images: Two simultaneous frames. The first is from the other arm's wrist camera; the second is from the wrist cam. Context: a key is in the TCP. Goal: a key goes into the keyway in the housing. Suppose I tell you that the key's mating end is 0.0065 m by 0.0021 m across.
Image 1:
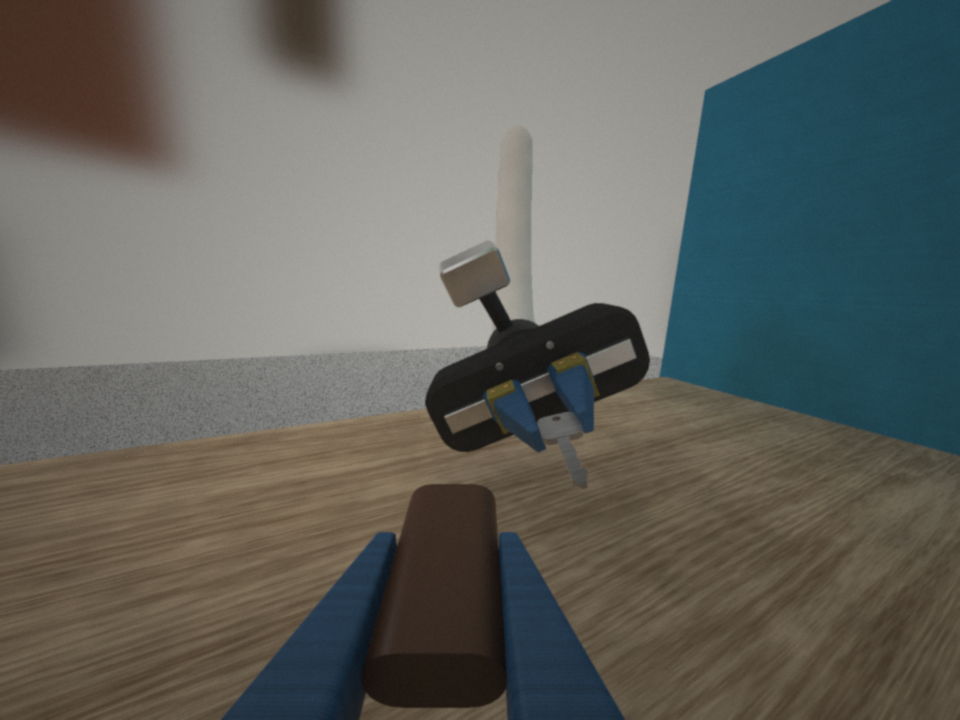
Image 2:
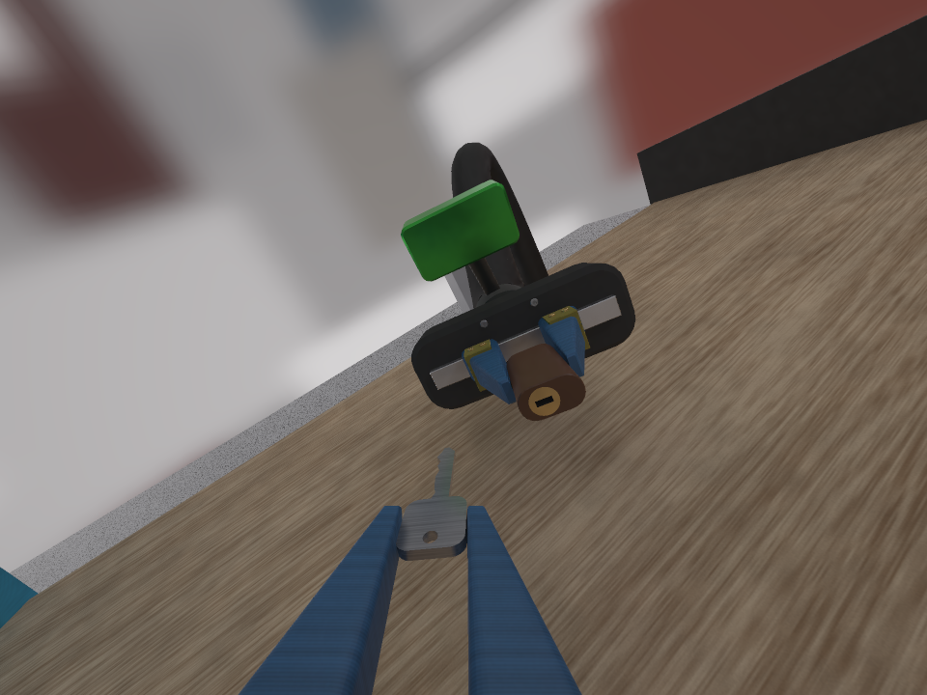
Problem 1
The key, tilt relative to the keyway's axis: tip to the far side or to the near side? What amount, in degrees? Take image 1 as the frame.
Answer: far side, 2 degrees

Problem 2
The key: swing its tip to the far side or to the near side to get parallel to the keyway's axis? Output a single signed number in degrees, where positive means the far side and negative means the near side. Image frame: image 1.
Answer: -2

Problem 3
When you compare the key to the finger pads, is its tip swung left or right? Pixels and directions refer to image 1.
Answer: left

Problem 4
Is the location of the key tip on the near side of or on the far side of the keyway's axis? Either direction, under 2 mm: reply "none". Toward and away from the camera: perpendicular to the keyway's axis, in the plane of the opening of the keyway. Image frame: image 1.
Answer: far side

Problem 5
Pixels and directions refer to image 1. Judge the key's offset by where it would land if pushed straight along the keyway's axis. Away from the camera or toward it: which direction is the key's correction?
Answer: Toward the camera.

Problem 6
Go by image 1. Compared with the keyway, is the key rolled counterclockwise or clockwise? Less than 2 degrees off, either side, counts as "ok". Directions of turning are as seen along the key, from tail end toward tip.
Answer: clockwise

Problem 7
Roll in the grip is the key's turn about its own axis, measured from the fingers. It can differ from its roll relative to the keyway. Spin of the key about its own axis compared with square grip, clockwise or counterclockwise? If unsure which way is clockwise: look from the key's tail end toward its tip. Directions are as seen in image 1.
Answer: counterclockwise
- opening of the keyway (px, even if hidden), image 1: [462, 503]
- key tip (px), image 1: [584, 486]
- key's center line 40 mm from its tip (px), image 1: [558, 425]
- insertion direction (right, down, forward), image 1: [0.00, 0.31, -0.95]
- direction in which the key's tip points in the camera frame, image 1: [0.00, 0.34, -0.94]
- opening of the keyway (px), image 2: [544, 401]
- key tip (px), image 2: [447, 450]
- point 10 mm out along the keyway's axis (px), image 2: [550, 413]
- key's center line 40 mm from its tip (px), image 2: [433, 531]
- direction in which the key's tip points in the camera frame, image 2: [0.05, -0.23, 0.97]
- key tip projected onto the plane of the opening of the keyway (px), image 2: [449, 438]
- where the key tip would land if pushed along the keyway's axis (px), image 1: [592, 504]

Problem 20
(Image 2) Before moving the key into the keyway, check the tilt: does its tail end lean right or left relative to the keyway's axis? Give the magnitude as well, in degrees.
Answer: 0 degrees
